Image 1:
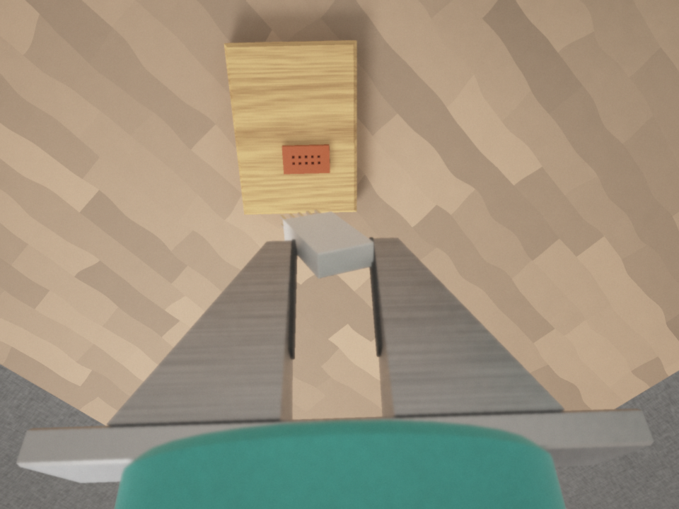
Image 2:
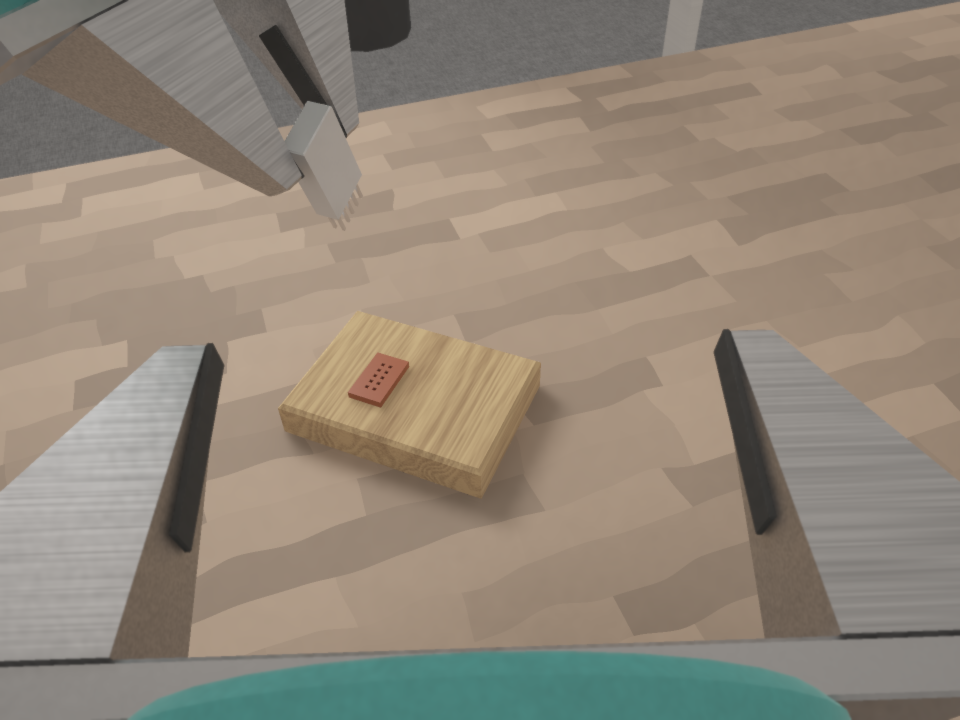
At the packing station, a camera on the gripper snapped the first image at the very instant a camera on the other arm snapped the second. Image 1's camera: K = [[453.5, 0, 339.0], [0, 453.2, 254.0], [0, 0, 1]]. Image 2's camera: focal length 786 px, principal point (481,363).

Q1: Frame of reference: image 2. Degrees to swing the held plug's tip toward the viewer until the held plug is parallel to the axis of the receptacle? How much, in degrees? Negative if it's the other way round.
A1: 19.9
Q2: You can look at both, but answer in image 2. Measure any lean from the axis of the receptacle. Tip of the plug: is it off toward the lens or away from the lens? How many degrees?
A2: Away from the lens, 19.9°
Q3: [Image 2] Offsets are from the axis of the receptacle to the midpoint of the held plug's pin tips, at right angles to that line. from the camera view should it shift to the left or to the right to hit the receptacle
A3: to the right
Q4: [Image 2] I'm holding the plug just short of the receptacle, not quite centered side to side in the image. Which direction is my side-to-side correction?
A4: Rightward.
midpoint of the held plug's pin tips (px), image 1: (299,217)
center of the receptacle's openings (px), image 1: (306,160)
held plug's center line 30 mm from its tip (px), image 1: (343,257)
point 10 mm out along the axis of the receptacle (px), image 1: (305,166)
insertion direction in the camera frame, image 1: [-0.03, -0.44, 0.90]
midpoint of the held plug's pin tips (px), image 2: (348,211)
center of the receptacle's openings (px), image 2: (378,376)
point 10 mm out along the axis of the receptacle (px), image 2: (375,353)
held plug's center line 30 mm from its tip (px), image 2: (308,133)
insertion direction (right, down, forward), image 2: [0.02, 0.71, 0.70]
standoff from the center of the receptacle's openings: 59.5 mm
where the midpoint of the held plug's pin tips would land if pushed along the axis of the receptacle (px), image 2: (374,376)
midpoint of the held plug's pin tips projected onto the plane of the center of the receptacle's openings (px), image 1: (307,162)
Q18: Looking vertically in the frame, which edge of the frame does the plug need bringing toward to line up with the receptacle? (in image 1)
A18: The top edge
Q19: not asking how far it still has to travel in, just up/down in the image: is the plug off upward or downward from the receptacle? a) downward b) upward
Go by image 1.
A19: a
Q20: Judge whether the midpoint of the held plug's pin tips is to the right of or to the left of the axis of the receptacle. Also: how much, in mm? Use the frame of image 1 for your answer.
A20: right, 0.4 mm
